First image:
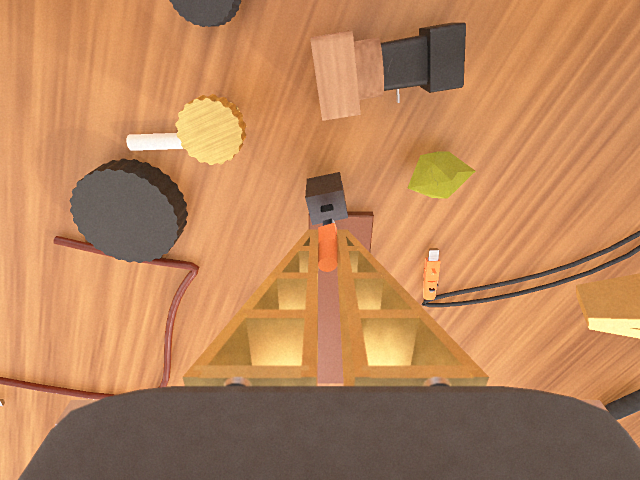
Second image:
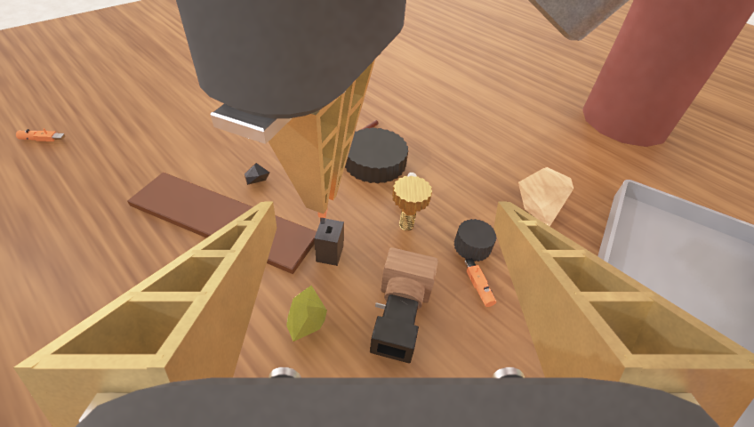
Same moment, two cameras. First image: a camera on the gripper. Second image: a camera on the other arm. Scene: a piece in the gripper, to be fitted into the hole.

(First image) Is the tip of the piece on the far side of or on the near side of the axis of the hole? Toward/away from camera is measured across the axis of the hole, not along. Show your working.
The first image: tip at x=328, y=221, hole at x=326, y=208
The second image: tip at x=323, y=221, hole at x=329, y=229
Let g be the gap along the axis, d the offset away from the first image's camera, and s the offset to the right in the first image
s ≈ 0.3 mm
In the first image it looks 5.9 mm out along the axis: 0.43 g + 0.9 d = 5.9
In the second image it looks 5.2 mm out along the axis: 0.65 g + 0.33 d - 0.68 s = 5.2
Solving: g = 6.6 mm, d = 3.4 mm
Final answer: far side
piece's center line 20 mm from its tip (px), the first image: x=327, y=246
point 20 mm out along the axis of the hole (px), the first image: x=327, y=230
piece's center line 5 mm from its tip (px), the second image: x=323, y=215
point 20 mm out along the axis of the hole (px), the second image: x=328, y=206
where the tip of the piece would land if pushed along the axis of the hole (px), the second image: x=323, y=228
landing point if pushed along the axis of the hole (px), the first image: x=327, y=215
